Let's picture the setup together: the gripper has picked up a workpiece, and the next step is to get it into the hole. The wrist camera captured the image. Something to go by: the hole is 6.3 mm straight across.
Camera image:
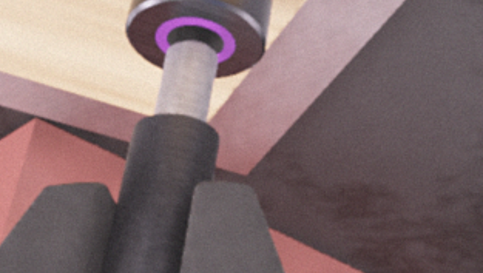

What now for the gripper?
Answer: It's lined up and straight, so guide it straight in.
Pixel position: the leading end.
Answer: (193, 50)
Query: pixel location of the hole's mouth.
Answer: (195, 41)
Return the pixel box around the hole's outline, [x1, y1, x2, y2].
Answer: [166, 24, 224, 57]
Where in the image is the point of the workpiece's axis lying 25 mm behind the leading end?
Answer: (152, 260)
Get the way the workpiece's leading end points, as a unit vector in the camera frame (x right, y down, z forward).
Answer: [-0.01, -0.78, 0.63]
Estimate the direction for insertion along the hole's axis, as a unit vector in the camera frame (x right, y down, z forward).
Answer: [-0.01, -0.77, 0.64]
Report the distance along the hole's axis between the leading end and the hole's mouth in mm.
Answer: 1.3 mm
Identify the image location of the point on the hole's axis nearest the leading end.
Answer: (193, 50)
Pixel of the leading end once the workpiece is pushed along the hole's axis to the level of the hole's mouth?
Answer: (195, 41)
